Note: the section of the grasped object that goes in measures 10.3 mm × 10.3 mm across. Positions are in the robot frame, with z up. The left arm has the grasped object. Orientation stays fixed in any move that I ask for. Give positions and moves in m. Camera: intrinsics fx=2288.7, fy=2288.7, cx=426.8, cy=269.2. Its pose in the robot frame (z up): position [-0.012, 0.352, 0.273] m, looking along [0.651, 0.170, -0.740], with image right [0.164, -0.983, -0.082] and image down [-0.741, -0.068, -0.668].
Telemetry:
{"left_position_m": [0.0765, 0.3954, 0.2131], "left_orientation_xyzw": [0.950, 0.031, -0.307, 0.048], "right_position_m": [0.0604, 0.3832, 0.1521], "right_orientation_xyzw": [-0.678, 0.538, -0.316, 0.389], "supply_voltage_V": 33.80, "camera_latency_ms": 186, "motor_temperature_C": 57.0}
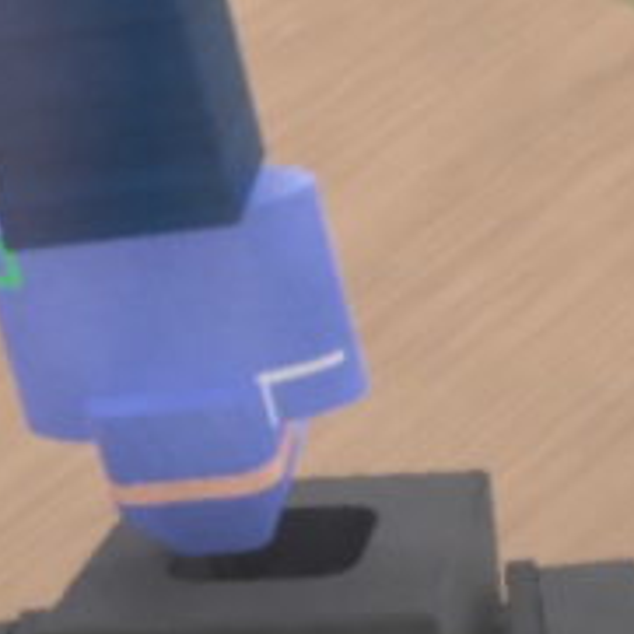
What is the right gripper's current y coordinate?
0.3832 m
